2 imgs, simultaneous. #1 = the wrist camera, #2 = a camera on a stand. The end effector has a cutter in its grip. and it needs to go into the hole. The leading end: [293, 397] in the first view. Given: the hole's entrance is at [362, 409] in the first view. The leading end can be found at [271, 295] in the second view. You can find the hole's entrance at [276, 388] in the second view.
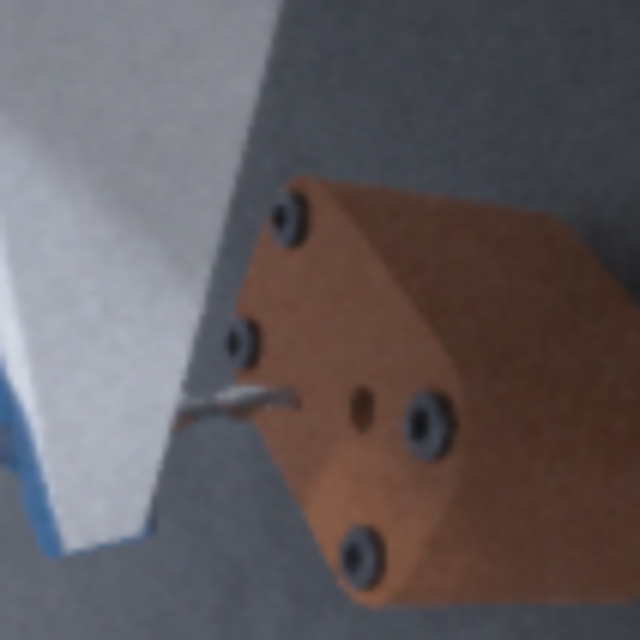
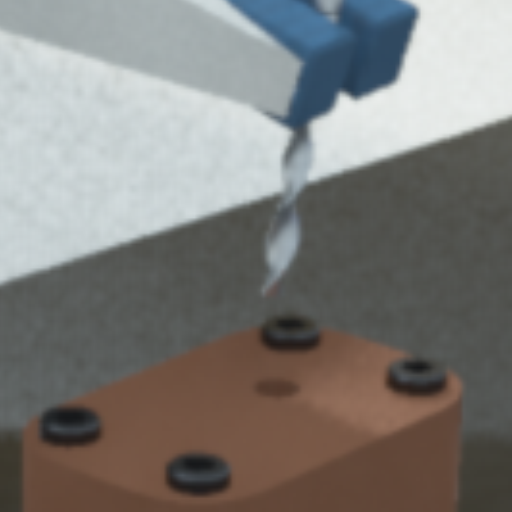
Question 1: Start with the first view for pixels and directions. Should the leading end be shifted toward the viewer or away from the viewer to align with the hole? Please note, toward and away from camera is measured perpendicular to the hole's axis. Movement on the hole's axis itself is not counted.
Away
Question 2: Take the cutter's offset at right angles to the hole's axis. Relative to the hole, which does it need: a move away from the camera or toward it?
away
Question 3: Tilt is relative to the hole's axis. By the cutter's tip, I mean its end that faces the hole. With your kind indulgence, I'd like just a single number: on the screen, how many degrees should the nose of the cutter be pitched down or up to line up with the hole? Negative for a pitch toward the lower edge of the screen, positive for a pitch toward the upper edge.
-8°
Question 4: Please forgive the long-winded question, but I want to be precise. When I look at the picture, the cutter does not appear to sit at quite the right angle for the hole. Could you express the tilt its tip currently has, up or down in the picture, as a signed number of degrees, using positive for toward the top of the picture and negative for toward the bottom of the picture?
+8°
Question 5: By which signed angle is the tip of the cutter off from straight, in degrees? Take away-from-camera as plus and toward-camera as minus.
+13°
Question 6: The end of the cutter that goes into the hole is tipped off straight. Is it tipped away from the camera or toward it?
away
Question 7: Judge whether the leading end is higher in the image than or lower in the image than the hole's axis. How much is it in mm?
0.7 mm higher
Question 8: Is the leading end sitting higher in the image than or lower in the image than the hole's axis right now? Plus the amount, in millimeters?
0.7 mm higher
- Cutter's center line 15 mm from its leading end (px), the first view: [155, 418]
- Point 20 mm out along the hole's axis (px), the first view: [162, 400]
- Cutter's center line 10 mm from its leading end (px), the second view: [291, 191]
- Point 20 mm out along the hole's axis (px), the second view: [282, 189]
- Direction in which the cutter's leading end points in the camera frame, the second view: [-0.18, 0.96, 0.21]
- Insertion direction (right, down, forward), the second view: [-0.02, 0.91, 0.42]
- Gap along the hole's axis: 8.6 mm
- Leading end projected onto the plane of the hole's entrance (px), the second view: [269, 378]
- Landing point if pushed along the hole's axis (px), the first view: [376, 402]
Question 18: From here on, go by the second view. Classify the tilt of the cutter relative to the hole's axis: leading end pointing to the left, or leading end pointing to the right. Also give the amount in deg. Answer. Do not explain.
9 degrees left
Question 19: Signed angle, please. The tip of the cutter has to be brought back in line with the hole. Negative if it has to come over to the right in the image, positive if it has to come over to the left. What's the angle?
-9°
